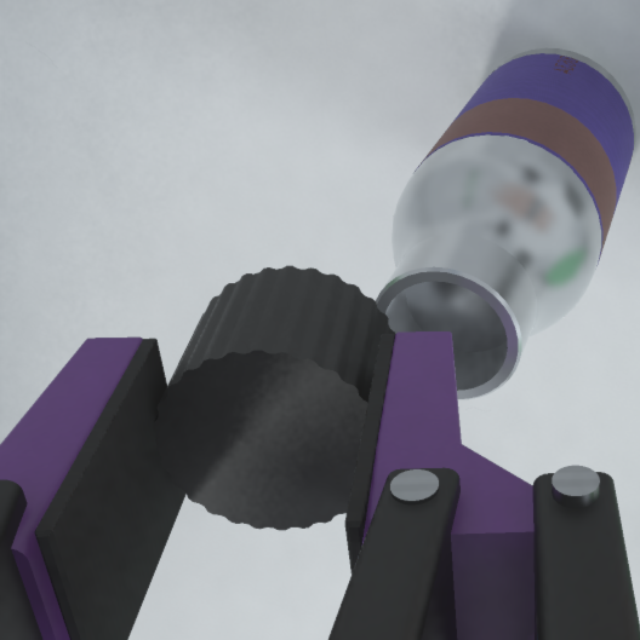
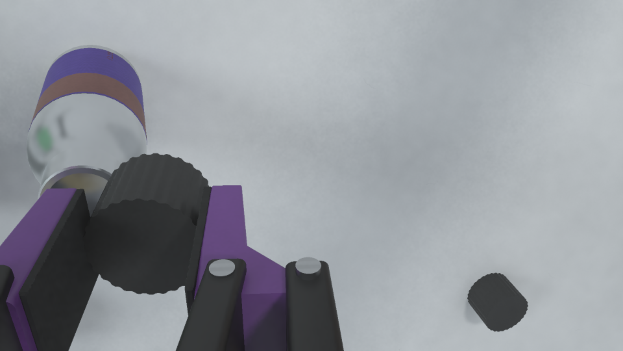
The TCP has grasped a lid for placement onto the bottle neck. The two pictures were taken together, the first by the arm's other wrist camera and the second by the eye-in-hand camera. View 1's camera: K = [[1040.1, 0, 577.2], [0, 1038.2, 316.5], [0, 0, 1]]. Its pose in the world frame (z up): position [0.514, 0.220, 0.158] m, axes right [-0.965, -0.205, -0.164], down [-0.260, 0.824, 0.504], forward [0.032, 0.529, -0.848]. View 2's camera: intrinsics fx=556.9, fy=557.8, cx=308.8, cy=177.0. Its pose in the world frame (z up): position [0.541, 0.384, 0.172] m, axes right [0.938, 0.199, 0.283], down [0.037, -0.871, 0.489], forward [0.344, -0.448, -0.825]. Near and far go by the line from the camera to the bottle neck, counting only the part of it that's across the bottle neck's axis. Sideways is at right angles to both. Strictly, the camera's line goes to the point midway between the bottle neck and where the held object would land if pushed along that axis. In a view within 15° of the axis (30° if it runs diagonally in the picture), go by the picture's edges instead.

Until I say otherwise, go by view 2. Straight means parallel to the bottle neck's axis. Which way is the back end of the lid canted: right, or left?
It's canted left.
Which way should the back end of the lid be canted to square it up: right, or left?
It should be canted right.
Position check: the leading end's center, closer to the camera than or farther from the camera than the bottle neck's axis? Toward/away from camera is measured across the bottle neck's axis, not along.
Closer
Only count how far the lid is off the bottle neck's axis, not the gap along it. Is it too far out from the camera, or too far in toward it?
Too far in toward the camera, 4.0 mm.
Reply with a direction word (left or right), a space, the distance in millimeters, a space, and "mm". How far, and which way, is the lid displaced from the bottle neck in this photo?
right 18.7 mm
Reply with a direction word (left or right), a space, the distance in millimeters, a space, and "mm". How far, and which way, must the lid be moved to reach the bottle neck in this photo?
left 18.7 mm
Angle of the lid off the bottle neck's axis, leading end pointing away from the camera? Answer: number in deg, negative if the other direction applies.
-2
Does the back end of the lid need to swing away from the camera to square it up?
No
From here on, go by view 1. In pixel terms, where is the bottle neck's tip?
(445, 337)
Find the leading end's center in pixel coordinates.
(299, 353)
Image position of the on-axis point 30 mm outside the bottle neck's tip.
(373, 474)
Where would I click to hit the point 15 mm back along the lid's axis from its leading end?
(279, 418)
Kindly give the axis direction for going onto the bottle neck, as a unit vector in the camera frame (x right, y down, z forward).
[0.16, -0.50, 0.85]
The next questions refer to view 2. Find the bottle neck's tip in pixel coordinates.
(83, 203)
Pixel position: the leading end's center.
(160, 199)
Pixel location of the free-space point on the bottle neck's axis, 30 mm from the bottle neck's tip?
(76, 277)
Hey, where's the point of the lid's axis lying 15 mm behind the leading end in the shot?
(149, 234)
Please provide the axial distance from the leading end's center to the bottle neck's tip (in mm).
5.6
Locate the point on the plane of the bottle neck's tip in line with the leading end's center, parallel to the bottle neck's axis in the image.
(159, 188)
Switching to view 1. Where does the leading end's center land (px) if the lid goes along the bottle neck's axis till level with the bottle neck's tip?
(314, 332)
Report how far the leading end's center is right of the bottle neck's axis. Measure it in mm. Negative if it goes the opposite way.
-15.6
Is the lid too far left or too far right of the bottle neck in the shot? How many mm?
Left, 15.6 mm
